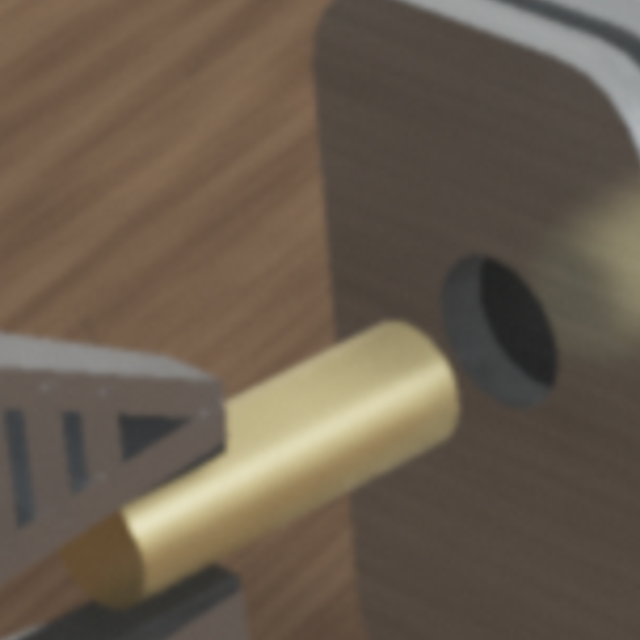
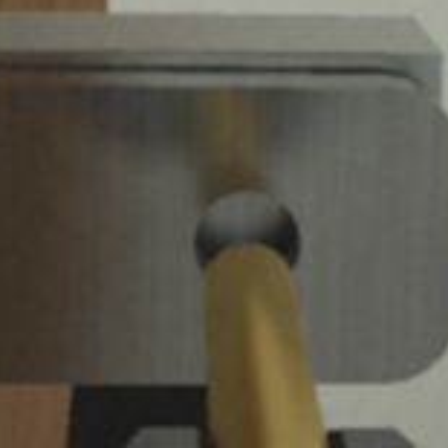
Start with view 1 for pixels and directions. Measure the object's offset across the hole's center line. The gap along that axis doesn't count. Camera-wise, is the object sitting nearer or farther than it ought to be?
farther

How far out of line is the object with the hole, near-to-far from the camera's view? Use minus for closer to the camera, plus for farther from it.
+0.7 mm

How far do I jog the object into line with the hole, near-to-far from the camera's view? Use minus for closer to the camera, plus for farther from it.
-0.7 mm
